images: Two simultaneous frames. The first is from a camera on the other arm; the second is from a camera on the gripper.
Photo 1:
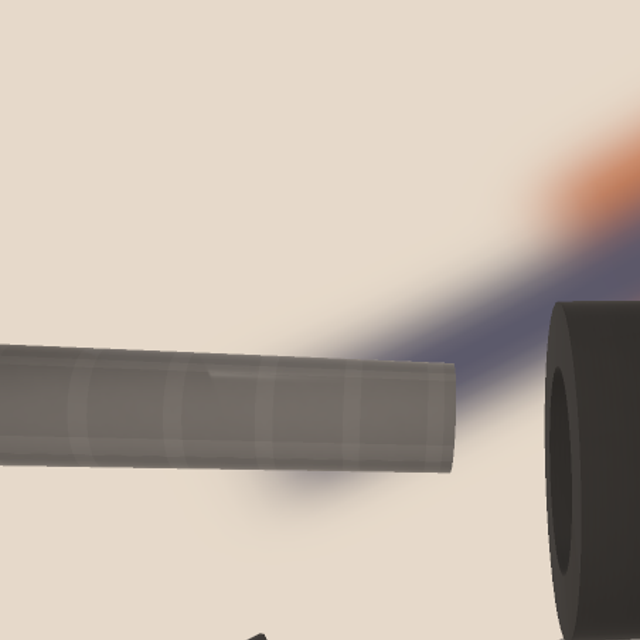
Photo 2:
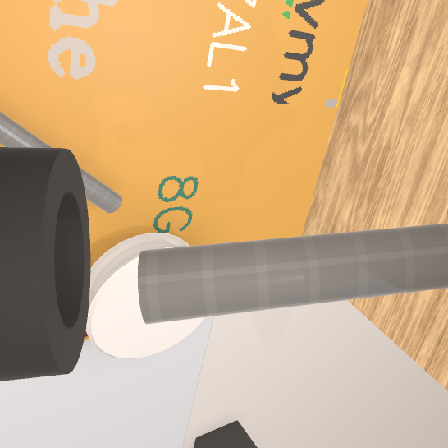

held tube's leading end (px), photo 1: (451,418)
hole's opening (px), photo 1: (559,470)
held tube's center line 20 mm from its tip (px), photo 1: (223,411)
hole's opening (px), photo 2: (71,259)
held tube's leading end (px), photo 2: (145,286)
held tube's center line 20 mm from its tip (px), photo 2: (288,271)
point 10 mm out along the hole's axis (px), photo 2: (147,255)
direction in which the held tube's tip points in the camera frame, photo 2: [-0.97, 0.08, -0.22]
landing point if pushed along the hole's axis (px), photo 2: (66,291)
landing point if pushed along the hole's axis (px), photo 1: (556,415)
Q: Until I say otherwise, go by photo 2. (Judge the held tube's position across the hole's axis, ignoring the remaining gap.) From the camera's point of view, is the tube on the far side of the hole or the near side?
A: The near side
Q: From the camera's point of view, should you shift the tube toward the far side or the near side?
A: The far side
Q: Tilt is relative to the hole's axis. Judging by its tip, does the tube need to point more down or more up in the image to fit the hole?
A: up
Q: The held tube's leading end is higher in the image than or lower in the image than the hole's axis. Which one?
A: lower
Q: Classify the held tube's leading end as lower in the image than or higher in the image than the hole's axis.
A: lower
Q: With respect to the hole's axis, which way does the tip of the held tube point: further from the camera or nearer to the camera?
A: further
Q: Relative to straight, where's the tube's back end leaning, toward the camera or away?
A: It's leaning toward the camera.
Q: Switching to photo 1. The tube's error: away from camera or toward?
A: Away from the camera.
